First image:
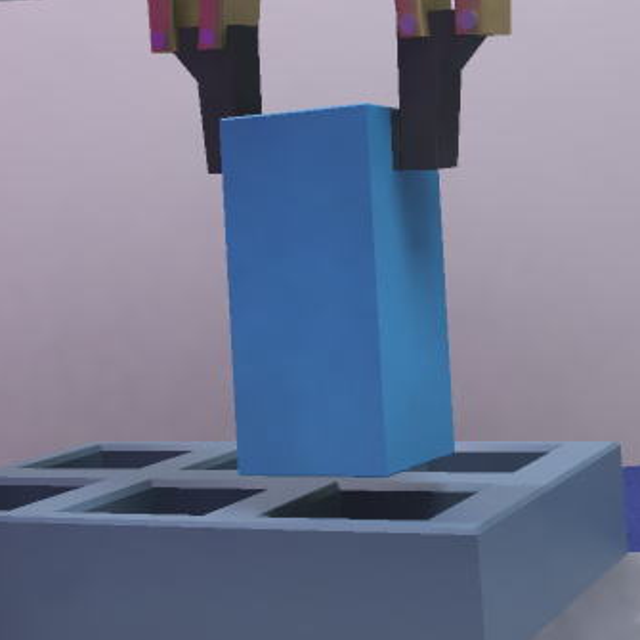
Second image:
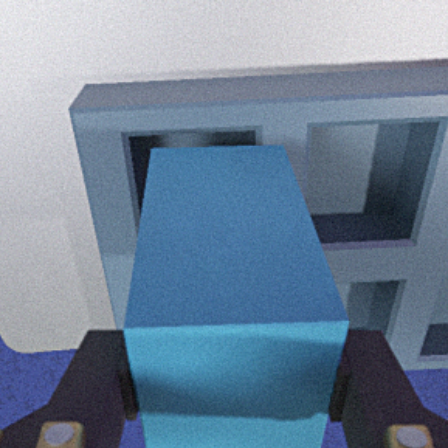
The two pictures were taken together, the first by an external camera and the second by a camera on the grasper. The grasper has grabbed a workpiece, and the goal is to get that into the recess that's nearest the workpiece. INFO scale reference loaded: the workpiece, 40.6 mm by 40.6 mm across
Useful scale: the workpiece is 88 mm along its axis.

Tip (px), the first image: (349, 464)
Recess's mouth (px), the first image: (377, 499)
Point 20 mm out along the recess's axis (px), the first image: (372, 419)
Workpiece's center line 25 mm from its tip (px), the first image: (343, 365)
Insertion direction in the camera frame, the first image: [0.07, 1.00, 0.01]
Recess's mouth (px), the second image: (196, 198)
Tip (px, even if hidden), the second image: (218, 208)
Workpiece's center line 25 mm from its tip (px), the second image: (221, 246)
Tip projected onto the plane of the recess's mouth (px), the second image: (217, 198)
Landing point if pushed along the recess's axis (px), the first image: (351, 498)

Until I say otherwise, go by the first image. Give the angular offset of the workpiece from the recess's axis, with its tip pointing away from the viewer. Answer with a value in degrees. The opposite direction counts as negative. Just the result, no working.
-1.9

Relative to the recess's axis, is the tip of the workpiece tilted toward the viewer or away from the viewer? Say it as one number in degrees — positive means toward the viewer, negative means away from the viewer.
1.9

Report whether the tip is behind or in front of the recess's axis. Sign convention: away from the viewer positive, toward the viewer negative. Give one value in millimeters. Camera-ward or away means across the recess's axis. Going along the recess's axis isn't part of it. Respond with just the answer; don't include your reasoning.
3.5

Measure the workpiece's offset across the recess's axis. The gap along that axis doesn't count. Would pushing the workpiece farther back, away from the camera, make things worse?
Yes

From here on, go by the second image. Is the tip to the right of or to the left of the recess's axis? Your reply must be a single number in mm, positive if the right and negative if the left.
7.4
